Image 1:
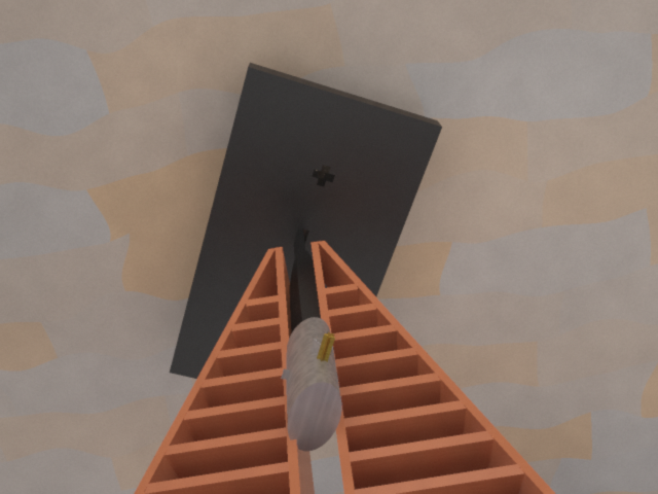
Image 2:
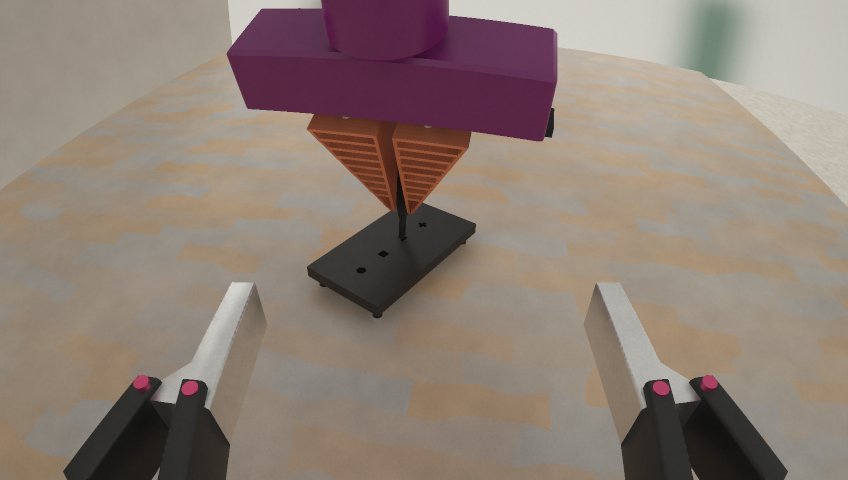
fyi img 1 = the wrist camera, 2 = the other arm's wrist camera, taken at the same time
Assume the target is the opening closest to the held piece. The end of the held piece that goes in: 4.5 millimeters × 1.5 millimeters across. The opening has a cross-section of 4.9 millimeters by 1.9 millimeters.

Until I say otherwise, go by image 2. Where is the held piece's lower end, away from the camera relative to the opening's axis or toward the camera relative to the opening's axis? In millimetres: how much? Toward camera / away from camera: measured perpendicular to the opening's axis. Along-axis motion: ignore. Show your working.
Image 2: tip at (402, 236), opening at (403, 238)
Image 1: tip at (298, 237), opening at (303, 238)
Let g be the gap along the axis, d the offset away from image 2's camera, and s the offset to the right in image 2
s ≈ -1.0 mm
In image 2 it looks 1.2 mm out along the axis: 0.82 g + 0.58 d = 1.2
In image 1 it looks -0.3 mm out along the axis: 0.4 g - 0.85 d - 0.33 s = -0.3
Solving: g = 0.7 mm, d = 1.1 mm
Final answer: Away, 1.1 mm
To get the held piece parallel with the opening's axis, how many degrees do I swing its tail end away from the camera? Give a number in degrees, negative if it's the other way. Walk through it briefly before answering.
If it were straight, the held piece would be seen about 55° from end-on
It's seen about 55° from end-on
Its tail end leans 55 - 55 = 0°
Final answer: 0
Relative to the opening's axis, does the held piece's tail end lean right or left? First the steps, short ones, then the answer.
Tip at (402, 236)
20 mm back along its center line: (403, 206)
If it were straight, that would be at (401, 206)
The difference has a component of 1.5 px right
At about 1.86 px/mm, that's 1.5 / 1.86 = 0.8 mm
Its tail end leans asin(0.8 / 20) = 2° that way, so its tip points left
Final answer: Right
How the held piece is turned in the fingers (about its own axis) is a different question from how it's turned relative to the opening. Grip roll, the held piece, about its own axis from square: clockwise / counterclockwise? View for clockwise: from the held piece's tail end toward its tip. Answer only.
Clockwise
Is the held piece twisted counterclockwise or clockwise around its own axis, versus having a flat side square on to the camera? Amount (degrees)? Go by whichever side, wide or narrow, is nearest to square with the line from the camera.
Unclear from this view: probably between 60° clockwise and 10° clockwise. I'd look again from closer, or from another side.
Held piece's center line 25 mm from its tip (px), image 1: (302, 279)
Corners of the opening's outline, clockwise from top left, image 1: (302, 228), (309, 230), (304, 247), (297, 245)
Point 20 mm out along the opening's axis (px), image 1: (303, 272)
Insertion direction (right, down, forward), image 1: [-0.04, -0.42, 0.91]
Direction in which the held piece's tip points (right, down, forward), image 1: [-0.08, -0.40, 0.91]
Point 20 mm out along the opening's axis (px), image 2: (403, 208)
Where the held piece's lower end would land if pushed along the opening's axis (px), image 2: (402, 237)
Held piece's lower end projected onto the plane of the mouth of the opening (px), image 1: (298, 235)
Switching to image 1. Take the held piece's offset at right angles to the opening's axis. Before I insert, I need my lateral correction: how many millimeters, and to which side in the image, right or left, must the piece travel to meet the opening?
1.3 mm, right
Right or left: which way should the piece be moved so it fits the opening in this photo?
right
